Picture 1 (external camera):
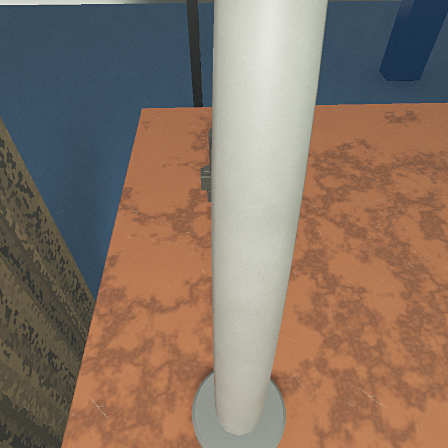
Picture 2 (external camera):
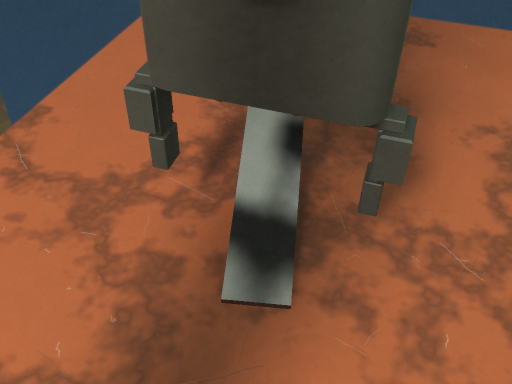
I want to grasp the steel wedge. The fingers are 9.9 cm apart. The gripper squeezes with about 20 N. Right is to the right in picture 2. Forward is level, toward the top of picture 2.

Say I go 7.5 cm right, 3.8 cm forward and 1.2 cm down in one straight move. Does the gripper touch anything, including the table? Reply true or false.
true
